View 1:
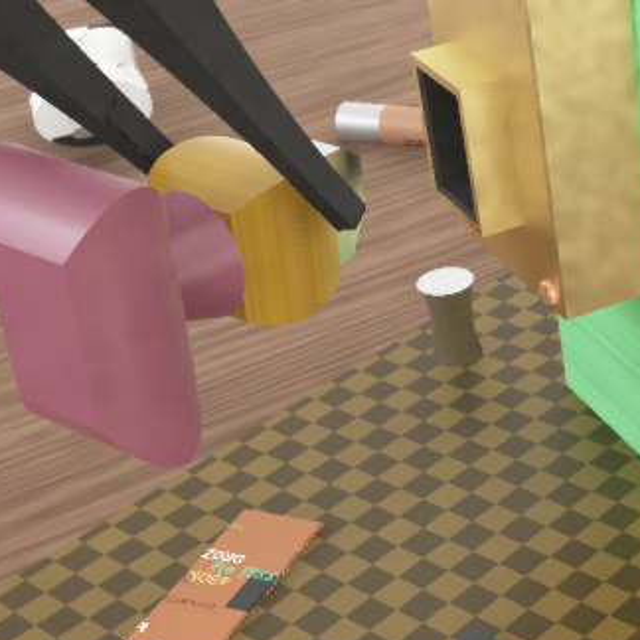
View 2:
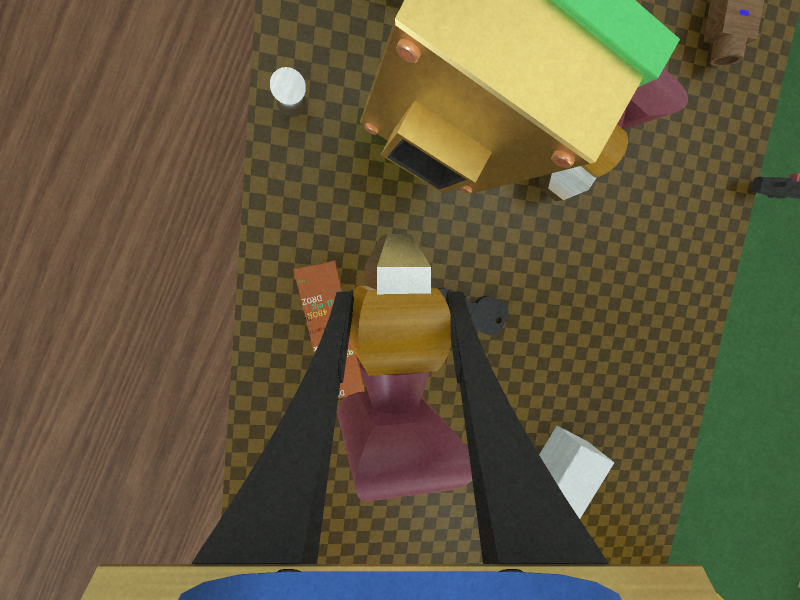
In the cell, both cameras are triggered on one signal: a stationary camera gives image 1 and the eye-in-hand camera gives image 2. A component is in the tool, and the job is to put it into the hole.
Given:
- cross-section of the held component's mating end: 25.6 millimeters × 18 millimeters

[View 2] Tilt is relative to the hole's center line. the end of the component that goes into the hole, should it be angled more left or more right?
right
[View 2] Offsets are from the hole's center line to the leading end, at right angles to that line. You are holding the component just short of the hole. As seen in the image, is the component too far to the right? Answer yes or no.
Yes
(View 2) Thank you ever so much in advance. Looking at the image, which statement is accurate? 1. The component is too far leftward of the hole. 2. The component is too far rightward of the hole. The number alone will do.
2
